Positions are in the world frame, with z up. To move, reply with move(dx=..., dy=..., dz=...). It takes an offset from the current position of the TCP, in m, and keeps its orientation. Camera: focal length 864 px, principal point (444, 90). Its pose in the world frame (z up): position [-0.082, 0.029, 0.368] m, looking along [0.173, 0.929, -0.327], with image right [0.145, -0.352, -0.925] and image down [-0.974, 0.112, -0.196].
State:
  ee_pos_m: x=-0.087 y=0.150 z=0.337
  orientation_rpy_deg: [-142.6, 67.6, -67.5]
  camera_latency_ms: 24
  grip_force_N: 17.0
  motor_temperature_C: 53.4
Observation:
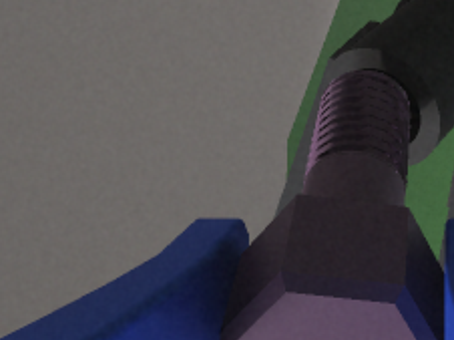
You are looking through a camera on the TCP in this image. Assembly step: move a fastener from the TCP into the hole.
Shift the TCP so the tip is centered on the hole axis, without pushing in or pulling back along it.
move(dx=-0.003, dy=0.002, dz=-0.001)
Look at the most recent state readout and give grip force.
17.0 N
